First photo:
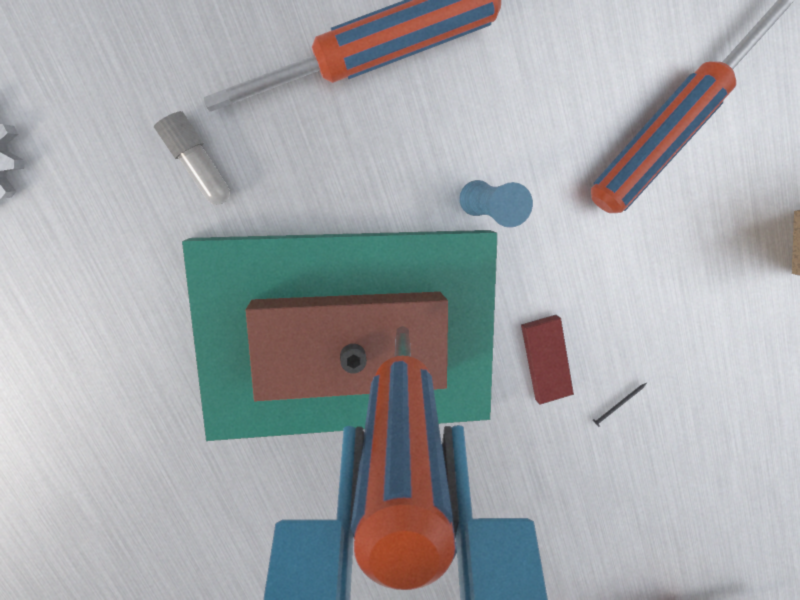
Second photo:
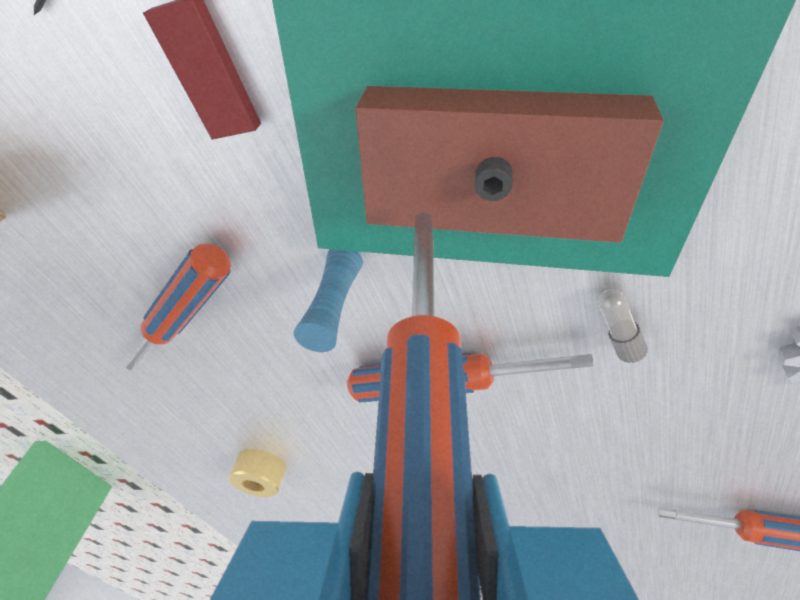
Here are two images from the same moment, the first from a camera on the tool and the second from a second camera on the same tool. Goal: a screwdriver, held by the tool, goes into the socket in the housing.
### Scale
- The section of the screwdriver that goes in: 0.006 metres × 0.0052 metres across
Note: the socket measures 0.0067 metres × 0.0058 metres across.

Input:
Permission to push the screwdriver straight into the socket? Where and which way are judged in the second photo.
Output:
Not yet. Tilt the screwdriver's tail end 7.7 degrees to the left, pivoting on its tip. Shift the screwdriver 1.99 cm to the right and 1.44 cm toward the viewer. Then push it straight in.
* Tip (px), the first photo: [402, 332]
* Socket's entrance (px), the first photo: [353, 361]
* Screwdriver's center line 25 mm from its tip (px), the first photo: [402, 352]
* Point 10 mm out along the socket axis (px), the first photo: [354, 370]
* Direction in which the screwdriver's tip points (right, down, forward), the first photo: [0.00, -0.25, 0.97]
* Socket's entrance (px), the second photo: [493, 185]
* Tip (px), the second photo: [423, 218]
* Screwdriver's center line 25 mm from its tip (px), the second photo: [423, 269]
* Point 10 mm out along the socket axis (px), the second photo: [491, 204]
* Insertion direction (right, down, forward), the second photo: [0.17, -0.69, 0.70]
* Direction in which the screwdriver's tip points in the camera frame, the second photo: [0.03, -0.70, 0.71]
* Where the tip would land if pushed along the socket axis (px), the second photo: [424, 215]
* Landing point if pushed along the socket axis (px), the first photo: [402, 330]
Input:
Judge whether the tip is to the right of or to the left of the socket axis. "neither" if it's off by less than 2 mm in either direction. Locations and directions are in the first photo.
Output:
Right
